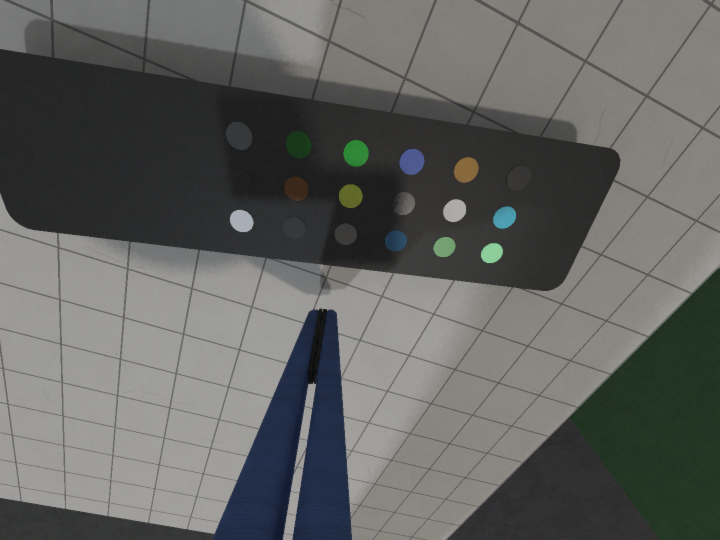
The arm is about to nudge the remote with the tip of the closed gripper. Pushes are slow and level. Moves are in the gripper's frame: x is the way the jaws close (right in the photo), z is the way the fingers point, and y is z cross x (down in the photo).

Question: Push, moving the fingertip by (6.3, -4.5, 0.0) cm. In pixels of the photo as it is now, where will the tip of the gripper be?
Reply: (515, 202)

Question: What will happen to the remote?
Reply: It slides, and turns counterclockwise by about 15° (seen from above).
